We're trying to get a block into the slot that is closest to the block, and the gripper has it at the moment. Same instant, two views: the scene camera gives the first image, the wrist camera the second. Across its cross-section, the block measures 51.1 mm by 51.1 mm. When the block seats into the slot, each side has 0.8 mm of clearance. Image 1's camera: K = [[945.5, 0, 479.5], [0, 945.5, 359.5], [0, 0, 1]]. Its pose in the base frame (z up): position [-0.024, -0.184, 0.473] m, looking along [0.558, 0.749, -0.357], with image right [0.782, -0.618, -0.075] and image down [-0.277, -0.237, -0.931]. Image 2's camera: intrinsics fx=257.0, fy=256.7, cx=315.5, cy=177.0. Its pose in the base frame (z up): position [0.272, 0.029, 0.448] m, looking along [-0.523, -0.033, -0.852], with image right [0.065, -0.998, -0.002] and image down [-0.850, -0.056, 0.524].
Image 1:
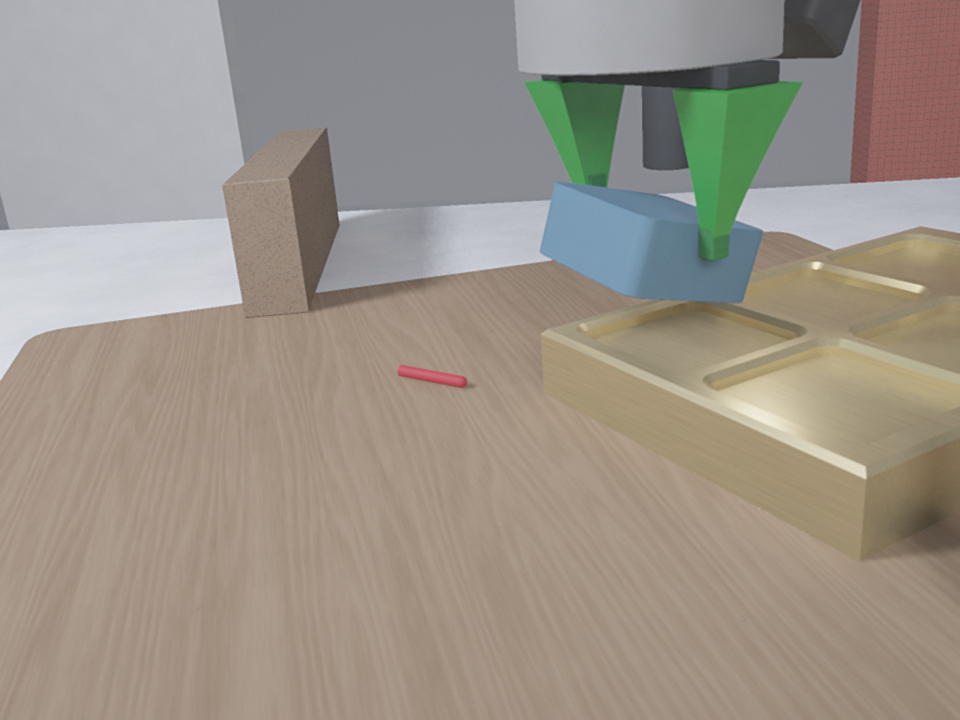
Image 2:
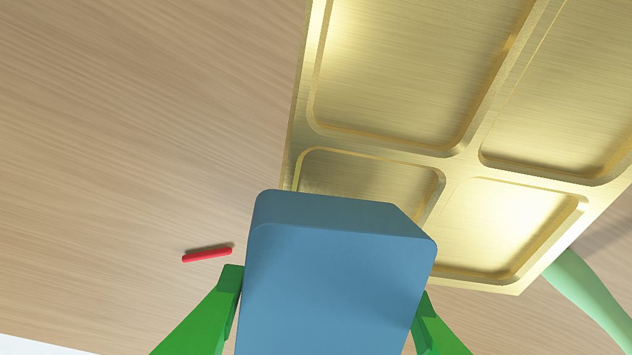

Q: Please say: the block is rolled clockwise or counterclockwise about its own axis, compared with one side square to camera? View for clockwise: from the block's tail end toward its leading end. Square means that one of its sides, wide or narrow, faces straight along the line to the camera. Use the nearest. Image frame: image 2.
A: clockwise
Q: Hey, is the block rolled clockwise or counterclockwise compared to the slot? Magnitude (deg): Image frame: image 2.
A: 0°
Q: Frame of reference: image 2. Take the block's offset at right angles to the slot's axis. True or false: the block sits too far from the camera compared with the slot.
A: True
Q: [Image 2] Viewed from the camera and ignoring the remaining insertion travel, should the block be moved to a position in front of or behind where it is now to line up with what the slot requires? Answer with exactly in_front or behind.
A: in_front
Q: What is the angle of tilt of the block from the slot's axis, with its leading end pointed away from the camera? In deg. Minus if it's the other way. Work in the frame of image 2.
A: 12
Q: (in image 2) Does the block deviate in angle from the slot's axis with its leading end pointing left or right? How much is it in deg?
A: 10° left
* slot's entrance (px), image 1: (688, 329)
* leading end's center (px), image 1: (639, 276)
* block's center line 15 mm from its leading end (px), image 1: (650, 232)
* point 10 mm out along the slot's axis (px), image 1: (688, 300)
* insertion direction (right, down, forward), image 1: [0.08, 0.93, 0.36]
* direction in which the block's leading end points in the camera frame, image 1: [-0.20, 0.93, 0.31]
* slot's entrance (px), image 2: (357, 217)
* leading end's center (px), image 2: (320, 260)
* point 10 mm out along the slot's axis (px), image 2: (360, 235)
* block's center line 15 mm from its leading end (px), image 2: (327, 289)
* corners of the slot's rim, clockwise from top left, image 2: (304, 148), (446, 174), (395, 268), (284, 252)
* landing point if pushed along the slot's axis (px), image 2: (319, 228)
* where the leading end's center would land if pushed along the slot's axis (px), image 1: (639, 325)
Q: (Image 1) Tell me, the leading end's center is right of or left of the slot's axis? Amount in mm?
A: 16 mm left
